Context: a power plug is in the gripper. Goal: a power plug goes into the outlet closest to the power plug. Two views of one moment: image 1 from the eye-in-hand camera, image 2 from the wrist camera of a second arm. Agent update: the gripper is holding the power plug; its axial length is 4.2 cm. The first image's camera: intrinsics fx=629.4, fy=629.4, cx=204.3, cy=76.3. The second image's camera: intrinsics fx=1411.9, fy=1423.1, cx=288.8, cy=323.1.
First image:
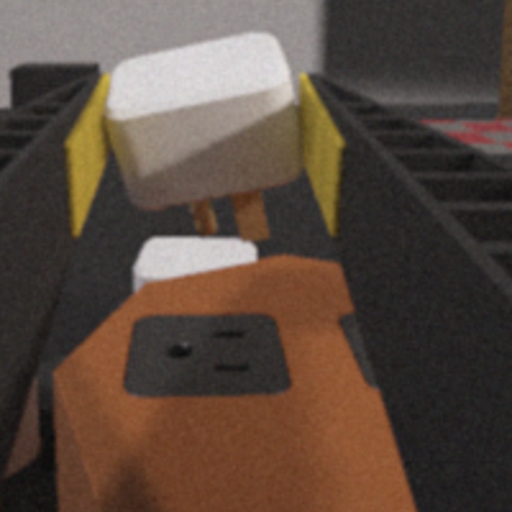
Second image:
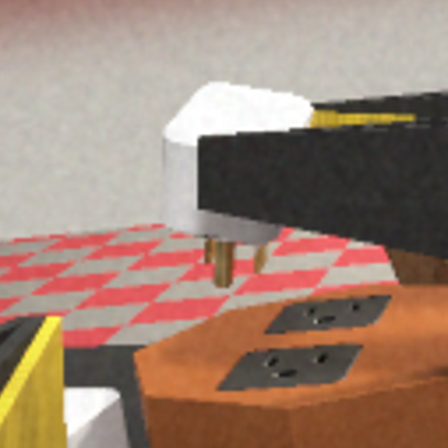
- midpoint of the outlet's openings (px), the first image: [205, 350]
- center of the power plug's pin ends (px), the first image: [231, 226]
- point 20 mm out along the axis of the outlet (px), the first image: [205, 263]
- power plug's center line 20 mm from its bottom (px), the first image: [214, 155]
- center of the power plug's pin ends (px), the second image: [229, 274]
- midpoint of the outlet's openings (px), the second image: [291, 366]
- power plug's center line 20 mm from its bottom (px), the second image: [234, 199]
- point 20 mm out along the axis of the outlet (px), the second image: [279, 286]
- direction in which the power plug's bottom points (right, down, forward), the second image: [-0.08, 0.87, 0.49]
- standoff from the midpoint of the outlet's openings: 22.7 mm
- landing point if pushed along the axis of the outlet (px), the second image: [242, 362]
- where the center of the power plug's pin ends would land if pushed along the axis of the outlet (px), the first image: [231, 316]

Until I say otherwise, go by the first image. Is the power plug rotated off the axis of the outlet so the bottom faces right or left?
right

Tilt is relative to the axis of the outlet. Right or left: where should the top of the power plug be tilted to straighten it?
right

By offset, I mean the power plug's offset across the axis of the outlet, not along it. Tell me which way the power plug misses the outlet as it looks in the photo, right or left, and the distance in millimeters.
Right, 5.9 millimeters

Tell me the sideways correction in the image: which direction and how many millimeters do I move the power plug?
Left, 5.9 mm

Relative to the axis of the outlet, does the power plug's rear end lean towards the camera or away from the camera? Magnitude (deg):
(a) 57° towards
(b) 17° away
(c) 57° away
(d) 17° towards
d

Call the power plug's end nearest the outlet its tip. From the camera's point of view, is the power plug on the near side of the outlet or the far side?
The far side.

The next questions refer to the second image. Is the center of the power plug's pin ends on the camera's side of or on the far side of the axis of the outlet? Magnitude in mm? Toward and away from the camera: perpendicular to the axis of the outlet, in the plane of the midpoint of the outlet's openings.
10.1 mm to the far side

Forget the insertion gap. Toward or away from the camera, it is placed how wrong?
Too far away from the camera
